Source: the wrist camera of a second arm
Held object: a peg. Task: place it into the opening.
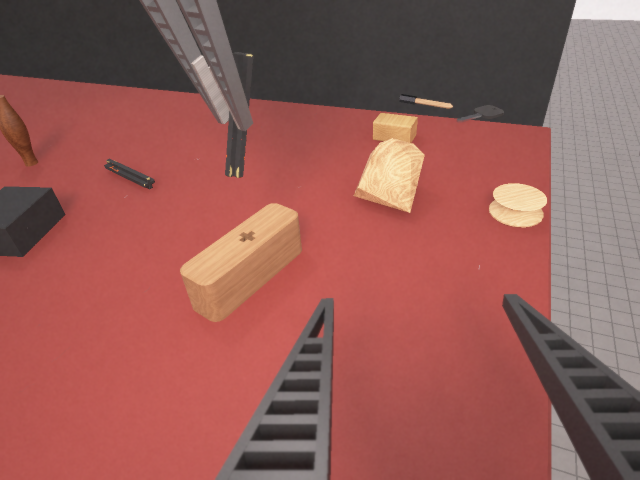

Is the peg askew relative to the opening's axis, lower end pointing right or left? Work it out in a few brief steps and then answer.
Lower end at [234, 175]
50 mm back along its center line: [240, 89]
If it were straight, that would be at [217, 94]
The difference has a component of 24.2 px right
At about 1.84 px/mm, that's 24.2 / 1.84 = 13.2 mm
Its upper end leans asin(13.2 / 50) = 15° that way, so its lower end points left
So: left

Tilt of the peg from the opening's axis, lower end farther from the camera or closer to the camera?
closer

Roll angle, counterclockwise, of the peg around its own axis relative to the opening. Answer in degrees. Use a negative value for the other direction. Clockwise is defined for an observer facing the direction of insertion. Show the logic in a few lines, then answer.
Across its lower end, its midline runs from [227, 176] to [240, 174]
Matched to the opening, that would run from [228, 176] to [240, 174]
So it's rolled about 2° clockwise
So: -2

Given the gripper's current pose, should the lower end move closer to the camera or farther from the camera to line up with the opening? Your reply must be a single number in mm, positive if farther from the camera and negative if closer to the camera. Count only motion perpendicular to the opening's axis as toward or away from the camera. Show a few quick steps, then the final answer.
Lower end at [234, 175], opening at [247, 235]
Gap along the axis ≈ 44.1 mm
Pushed straight in, it lands at [246, 233]
Its miss has a component of 3.1 px farther from the camera
Scale that way ≈ 0.89 px/mm
Offset = 3.1 / 0.89 = 3.5 mm
So: -3.5

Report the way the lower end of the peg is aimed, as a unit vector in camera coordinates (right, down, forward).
[-0.15, 0.90, 0.40]
